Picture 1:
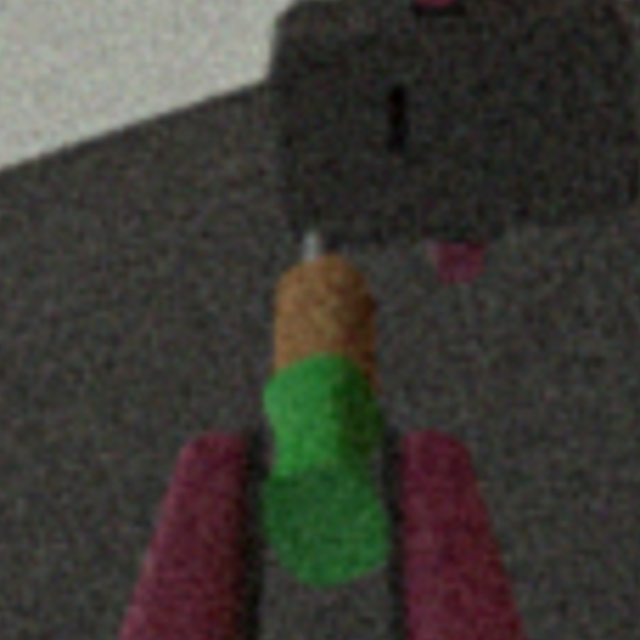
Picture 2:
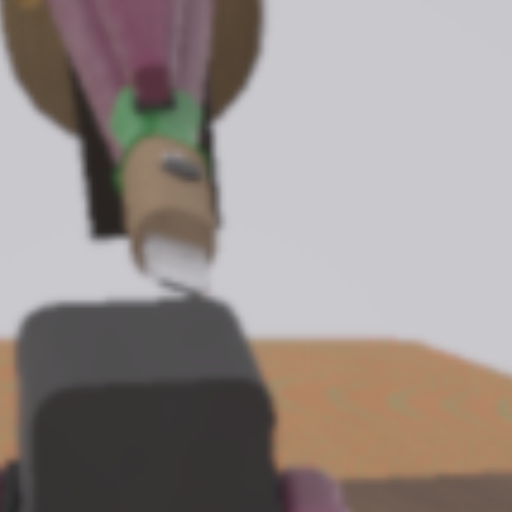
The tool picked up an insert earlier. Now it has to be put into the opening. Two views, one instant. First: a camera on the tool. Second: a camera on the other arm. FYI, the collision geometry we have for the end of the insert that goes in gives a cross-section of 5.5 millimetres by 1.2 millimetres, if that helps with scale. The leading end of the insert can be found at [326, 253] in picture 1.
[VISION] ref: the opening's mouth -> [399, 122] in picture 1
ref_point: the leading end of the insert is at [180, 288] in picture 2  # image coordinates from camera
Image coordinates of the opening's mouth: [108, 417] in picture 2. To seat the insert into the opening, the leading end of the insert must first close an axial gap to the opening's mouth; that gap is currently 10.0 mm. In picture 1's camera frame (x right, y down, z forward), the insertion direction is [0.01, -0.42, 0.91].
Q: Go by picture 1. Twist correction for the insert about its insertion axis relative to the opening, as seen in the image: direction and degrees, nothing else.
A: clockwise 19°

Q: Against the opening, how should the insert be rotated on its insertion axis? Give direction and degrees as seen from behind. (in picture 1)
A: Clockwise 19°

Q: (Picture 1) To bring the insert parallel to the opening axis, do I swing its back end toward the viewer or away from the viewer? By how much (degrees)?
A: 5° toward

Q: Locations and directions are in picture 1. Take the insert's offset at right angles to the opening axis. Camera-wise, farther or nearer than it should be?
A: Farther

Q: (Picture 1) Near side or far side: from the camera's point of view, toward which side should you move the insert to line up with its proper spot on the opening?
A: Near side

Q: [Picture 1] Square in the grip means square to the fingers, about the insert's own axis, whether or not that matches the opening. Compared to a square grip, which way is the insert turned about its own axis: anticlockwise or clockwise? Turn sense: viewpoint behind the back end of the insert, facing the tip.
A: anticlockwise
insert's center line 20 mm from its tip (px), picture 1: [325, 361]
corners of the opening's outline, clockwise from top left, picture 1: [387, 90], [405, 88], [411, 155], [394, 157]
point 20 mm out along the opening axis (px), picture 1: [404, 193]
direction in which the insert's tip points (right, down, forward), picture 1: [0.00, -0.50, 0.87]
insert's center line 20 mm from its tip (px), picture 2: [168, 204]
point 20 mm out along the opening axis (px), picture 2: [82, 319]
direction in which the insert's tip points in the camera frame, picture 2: [0.05, 0.49, -0.87]
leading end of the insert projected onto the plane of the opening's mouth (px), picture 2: [198, 336]
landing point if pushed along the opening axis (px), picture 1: [327, 215]
